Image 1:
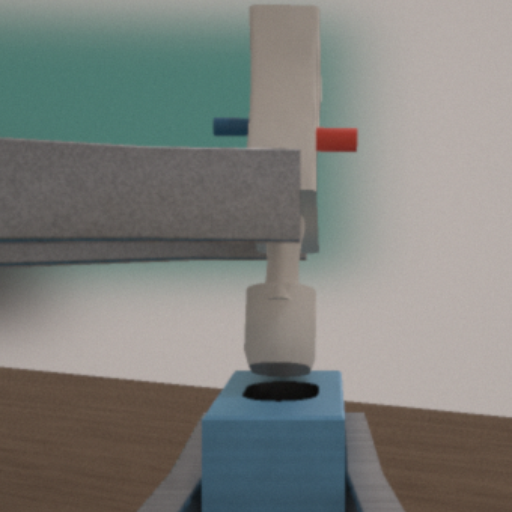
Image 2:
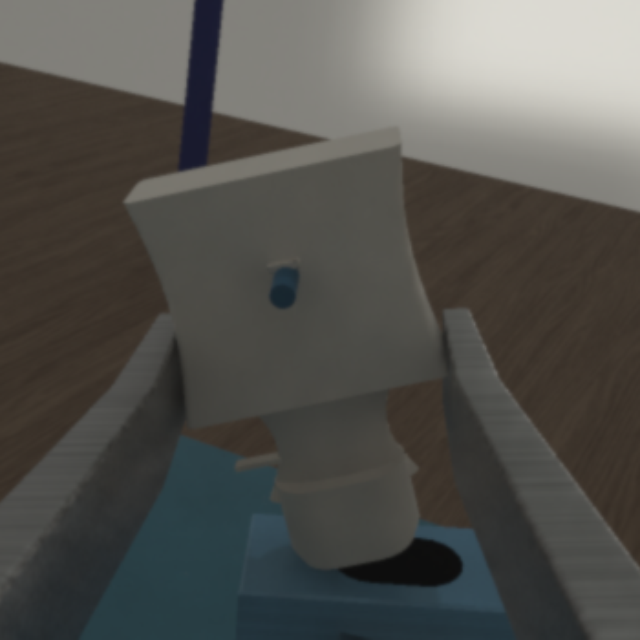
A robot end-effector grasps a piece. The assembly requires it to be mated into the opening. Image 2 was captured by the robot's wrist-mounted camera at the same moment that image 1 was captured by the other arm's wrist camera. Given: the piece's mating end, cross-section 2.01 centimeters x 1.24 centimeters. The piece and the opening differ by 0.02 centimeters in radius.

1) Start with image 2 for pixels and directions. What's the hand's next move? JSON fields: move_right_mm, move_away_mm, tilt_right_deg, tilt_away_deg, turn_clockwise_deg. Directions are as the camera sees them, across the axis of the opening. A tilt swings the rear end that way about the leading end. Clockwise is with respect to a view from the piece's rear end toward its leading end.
{"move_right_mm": 6.1, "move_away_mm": 1.0, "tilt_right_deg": 17, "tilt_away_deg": 1, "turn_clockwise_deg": 0}
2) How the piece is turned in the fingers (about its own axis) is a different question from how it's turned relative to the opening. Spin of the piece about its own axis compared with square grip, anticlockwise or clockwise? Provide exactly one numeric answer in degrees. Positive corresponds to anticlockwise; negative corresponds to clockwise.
0
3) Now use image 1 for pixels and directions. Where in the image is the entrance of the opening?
(281,390)
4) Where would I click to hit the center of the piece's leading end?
(280,369)
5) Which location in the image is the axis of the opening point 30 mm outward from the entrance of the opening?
(281,216)
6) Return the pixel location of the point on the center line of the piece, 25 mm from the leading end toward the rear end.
(283,235)
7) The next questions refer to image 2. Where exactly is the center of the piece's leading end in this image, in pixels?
(359,543)
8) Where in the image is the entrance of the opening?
(397,559)
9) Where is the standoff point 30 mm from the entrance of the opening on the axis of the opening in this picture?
(415,382)
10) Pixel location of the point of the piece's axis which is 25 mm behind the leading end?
(322,397)
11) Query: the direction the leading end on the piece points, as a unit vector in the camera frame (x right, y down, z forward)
[0.21, 0.95, 0.23]
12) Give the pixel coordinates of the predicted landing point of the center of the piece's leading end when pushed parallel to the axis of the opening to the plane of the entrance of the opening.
(357,559)
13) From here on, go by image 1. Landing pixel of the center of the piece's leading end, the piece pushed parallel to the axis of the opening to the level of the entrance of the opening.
(280,384)
